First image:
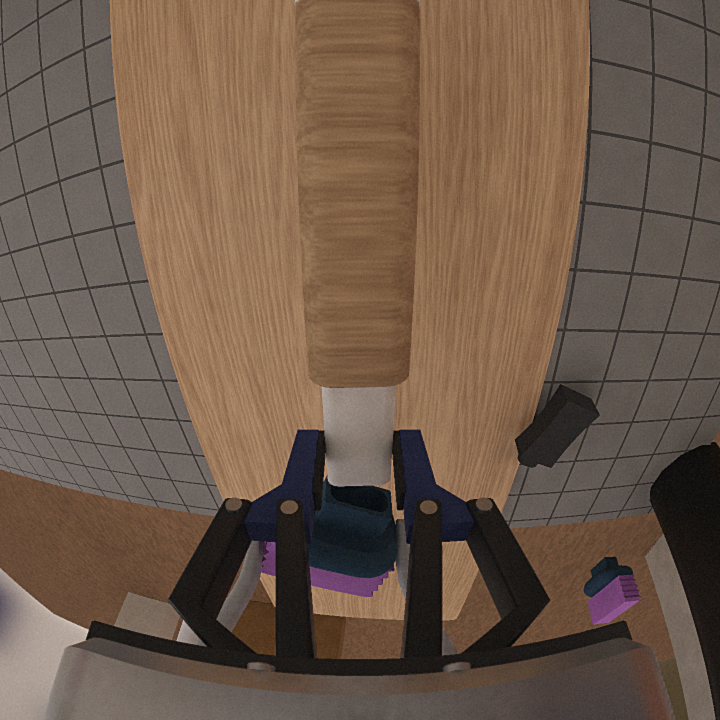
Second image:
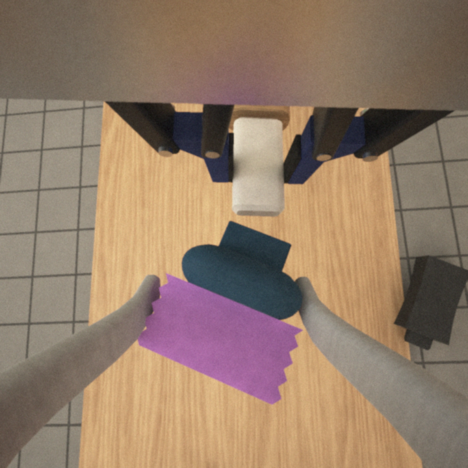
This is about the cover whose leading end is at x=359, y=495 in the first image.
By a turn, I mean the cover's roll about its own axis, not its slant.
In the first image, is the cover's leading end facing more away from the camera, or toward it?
Toward
